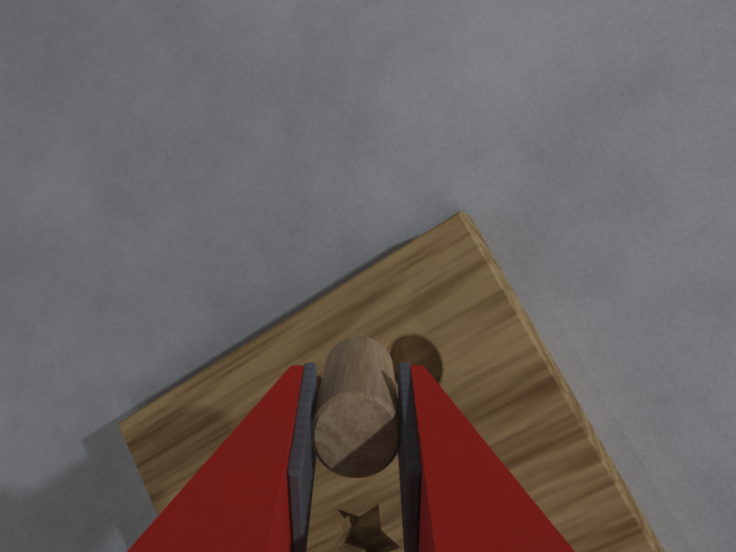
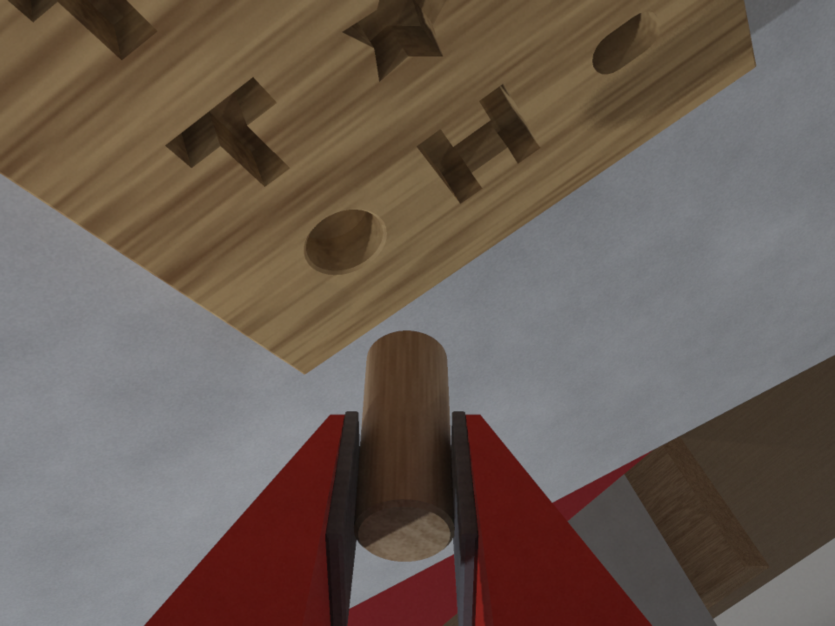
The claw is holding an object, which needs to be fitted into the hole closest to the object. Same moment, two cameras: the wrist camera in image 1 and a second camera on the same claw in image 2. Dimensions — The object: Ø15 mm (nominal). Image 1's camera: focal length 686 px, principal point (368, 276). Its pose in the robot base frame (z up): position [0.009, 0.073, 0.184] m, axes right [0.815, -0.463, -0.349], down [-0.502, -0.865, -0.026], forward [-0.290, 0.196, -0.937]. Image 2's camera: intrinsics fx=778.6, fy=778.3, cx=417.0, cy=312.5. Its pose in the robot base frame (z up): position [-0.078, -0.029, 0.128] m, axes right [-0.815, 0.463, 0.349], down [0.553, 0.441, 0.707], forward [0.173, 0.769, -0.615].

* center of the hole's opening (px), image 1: (410, 367)
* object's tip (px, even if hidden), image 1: (359, 369)
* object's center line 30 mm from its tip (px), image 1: (356, 417)
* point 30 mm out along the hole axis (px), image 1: (370, 381)
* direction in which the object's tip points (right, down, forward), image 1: [0.00, -0.15, 0.99]
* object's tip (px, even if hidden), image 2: (407, 358)
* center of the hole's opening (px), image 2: (346, 243)
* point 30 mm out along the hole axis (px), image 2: (393, 349)
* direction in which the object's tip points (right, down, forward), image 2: [0.00, -0.63, 0.78]
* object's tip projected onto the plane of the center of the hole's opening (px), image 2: (357, 249)
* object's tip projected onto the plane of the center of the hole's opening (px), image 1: (401, 357)
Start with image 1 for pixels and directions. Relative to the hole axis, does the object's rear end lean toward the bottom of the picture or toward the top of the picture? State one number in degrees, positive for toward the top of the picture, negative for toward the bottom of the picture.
-16
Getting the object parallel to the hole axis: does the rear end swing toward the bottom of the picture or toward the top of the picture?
up
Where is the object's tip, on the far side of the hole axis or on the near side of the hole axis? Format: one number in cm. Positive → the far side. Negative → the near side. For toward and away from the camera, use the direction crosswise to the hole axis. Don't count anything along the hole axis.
0.13
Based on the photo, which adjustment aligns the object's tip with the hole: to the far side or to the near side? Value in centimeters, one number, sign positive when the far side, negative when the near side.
-0.13
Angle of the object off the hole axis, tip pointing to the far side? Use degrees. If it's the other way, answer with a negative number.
16
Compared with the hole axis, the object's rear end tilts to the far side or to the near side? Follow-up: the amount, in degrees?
near side, 16 deg
